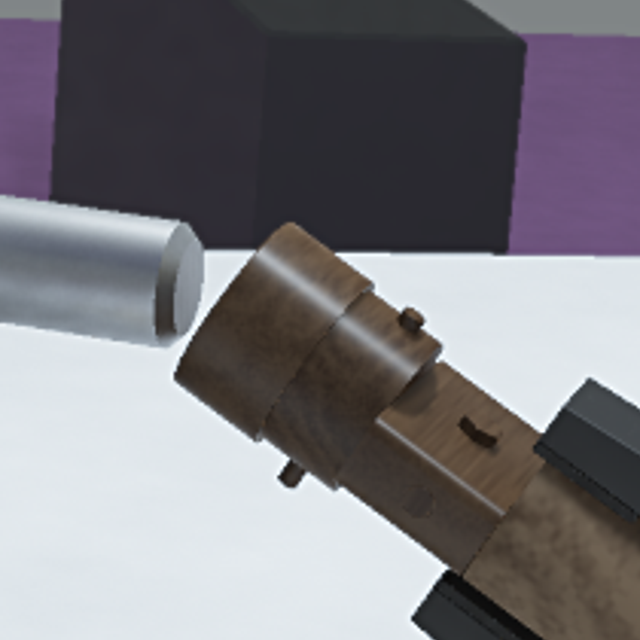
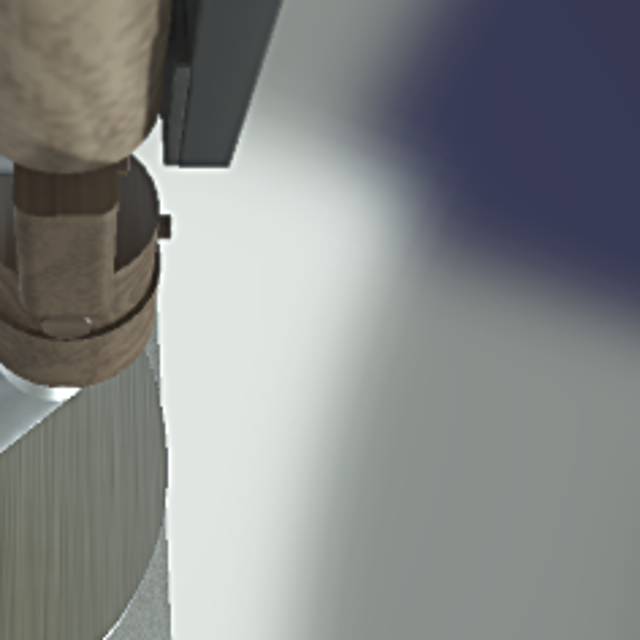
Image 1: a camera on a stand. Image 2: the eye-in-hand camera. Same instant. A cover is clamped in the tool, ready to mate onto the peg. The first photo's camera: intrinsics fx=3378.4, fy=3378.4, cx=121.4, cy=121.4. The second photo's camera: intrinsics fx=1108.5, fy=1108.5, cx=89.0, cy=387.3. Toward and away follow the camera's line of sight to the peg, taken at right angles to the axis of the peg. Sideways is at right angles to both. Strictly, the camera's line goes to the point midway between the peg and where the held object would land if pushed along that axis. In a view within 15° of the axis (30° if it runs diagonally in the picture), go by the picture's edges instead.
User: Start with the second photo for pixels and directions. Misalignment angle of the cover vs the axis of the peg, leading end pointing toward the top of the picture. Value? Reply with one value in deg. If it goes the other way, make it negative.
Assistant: -23

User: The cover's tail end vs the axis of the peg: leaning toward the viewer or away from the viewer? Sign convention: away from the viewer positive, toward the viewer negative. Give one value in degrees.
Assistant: -18

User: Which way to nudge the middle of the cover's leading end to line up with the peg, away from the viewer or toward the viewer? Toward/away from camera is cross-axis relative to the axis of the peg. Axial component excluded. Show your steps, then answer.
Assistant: The second photo: leading end at [66, 311], peg at [47, 343]
The first photo: leading end at [232, 301], peg at [189, 287]
Let g be the gap along the axis, d the offset away from the second photo's camera, and s the offset downward in the second photo
s ≈ -1.6 mm
In the second photo it looks 5.3 mm out along the axis: 0.62 g + 0.78 d + 0.01 s = 5.3
In the first photo it looks 5.9 mm out along the axis: 0.96 g - 0.26 d + 0.11 s = 5.9
Solving: g = 6.7 mm, d = 1.5 mm
Answer: toward
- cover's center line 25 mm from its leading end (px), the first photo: [385, 415]
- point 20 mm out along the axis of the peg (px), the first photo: [334, 310]
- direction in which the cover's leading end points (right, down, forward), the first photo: [-0.79, -0.58, 0.19]
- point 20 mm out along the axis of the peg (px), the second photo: [114, 281]
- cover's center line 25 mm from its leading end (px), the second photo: [65, 207]
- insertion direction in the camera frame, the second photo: [-0.49, 0.39, 0.78]
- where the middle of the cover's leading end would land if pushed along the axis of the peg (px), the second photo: [45, 330]
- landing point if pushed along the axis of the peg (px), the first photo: [184, 293]

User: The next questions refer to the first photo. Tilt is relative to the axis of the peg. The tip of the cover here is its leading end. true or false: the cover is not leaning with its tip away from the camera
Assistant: true

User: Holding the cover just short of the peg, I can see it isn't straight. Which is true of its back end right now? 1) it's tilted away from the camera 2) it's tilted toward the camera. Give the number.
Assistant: 1
